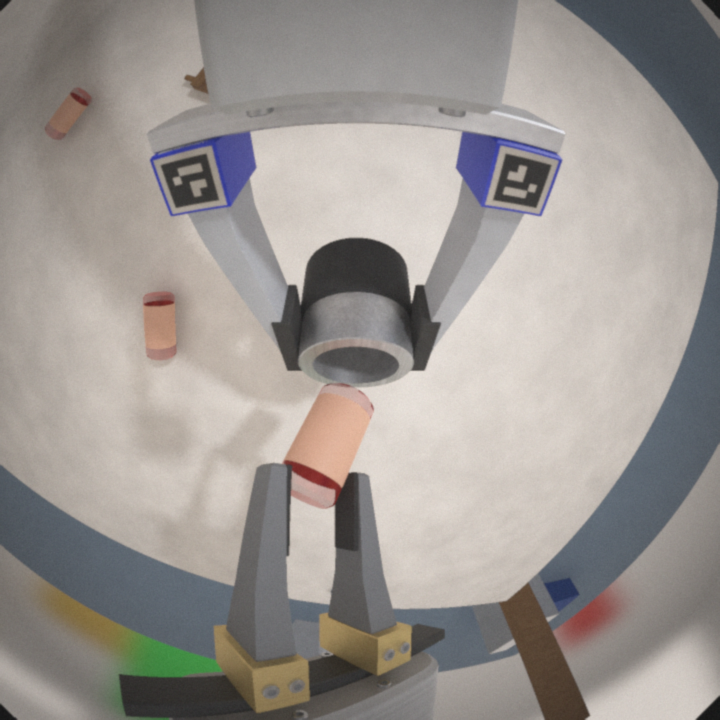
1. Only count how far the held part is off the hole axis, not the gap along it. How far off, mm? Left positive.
2.6 mm
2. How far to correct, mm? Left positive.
-2.6 mm
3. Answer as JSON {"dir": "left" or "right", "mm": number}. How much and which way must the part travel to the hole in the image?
{"dir": "right", "mm": 2.6}
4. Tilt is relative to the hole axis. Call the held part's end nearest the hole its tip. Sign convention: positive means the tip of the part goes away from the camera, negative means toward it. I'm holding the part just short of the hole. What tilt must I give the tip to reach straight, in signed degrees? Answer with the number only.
-11
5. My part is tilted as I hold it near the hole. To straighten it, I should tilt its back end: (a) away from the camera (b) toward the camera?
a
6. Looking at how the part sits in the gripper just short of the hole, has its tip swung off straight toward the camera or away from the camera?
Its tip has swung 11° away from the camera.
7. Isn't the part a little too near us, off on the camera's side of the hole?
No
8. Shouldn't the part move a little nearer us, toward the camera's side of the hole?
Yes
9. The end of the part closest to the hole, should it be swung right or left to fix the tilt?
It should be swung left.
